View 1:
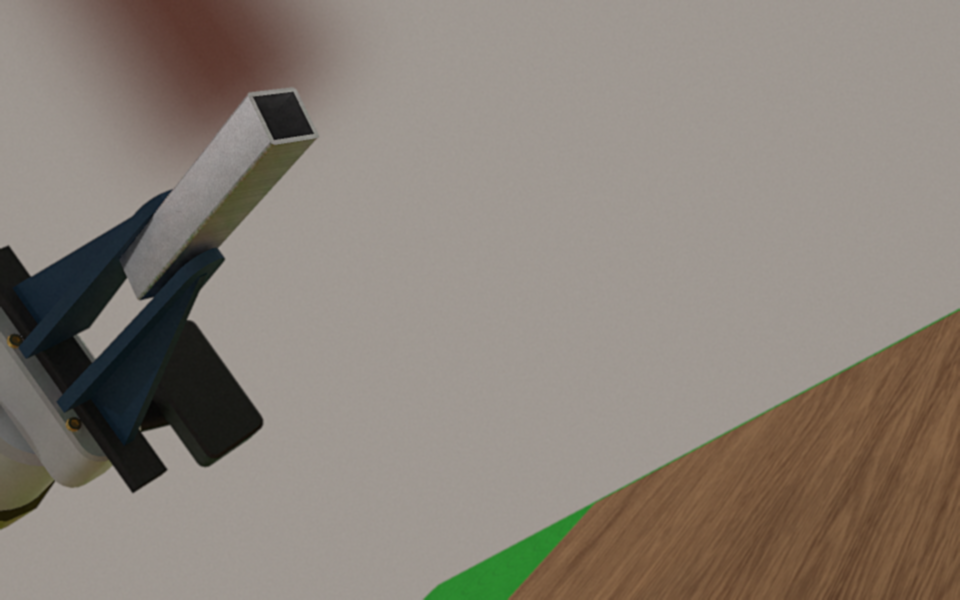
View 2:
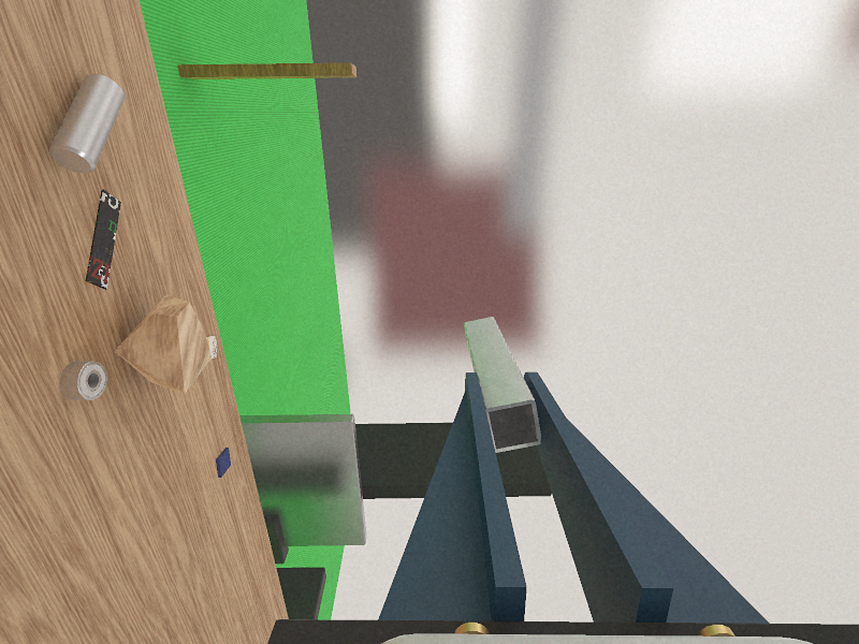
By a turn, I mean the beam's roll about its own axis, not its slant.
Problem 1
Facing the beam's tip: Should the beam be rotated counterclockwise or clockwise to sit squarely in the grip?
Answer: Counterclockwise

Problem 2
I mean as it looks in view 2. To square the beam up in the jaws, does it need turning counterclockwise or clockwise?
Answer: Clockwise

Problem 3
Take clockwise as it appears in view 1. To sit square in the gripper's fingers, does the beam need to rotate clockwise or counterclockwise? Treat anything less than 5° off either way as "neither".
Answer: Counterclockwise

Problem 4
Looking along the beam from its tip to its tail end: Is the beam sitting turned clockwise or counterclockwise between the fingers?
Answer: Clockwise
